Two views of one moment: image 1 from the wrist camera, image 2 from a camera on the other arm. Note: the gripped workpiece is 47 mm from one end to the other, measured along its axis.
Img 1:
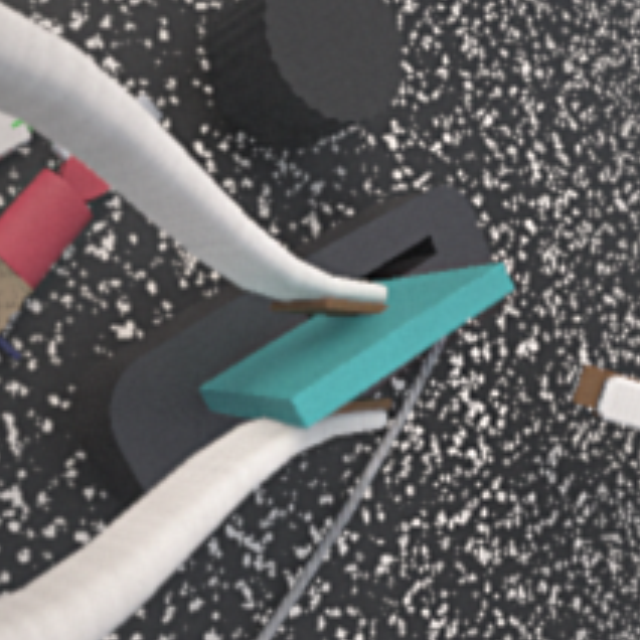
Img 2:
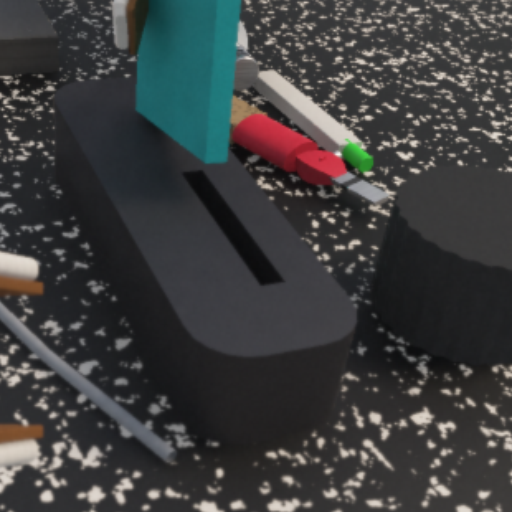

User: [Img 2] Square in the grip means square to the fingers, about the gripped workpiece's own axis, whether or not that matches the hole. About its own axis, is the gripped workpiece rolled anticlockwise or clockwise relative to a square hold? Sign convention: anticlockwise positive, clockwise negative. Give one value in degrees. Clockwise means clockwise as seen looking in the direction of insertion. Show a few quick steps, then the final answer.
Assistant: Across its leading end, its midline runs from (167, 135) to (187, 134)
Square in the fingers, that would run from (166, 133) to (188, 135)
So it's rolled about 29° anticlockwise
Answer: 29
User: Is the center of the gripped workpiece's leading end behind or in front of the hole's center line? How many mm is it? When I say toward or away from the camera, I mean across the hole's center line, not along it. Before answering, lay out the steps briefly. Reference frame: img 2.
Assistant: Img 2: leading end at (177, 134), hole at (229, 223)
Img 1: leading end at (294, 343), hole at (377, 280)
Let g be the gap along the axis, d the offset away from img 2's camera, and s the offset to the right in img 2
s ≈ -14.2 mm
In img 2 it looks 19.7 mm out along the axis: 0.85 g + 0.53 d + 0.02 s = 19.7
In img 1 it looks -20.1 mm out along the axis: 0.68 g - 0.73 d + 0.1 s = -20.1
Solving: g = 4.8 mm, d = 30.0 mm
Answer: Behind, 30.0 mm
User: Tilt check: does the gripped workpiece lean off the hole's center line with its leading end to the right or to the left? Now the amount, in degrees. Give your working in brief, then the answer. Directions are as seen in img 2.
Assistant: Leading end at (177, 134)
20 mm back along its center line: (182, 50)
If it were straight, that would be at (184, 55)
The difference has a component of 2.8 px to the left
At about 4.28 px/mm, that's 2.8 / 4.28 = 0.7 mm
Its tail end leans asin(0.7 / 20) = 2° that way, so its leading end points to the right
Answer: Right, 2°
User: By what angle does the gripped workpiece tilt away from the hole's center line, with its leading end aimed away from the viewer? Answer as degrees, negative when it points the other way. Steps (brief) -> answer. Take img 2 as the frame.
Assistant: If it were straight, the gripped workpiece would be seen about 63° from end-on
It's seen about 75° from end-on
Its tail end leans 75 - 63 = 12° away from the viewer, so its leading end points toward the viewer
Answer: -12
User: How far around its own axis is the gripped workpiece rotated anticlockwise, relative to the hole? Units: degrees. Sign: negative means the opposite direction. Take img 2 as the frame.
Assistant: 1
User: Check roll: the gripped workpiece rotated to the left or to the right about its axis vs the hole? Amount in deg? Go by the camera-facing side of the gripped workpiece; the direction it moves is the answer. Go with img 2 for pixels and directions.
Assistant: Right, 1°
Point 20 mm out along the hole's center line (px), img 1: (435, 269)
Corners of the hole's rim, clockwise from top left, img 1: (305, 312), (430, 234), (437, 253), (315, 334)
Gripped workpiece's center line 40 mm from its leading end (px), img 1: (390, 339)
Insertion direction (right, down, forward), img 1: [-0.79, 0.05, 0.62]
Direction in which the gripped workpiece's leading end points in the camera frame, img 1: [-0.65, 0.00, 0.76]
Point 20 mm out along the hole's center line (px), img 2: (239, 142)
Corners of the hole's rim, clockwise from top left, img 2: (180, 172), (202, 169), (285, 282), (260, 285)
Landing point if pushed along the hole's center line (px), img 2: (176, 152)
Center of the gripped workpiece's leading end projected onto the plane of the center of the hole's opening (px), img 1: (281, 344)
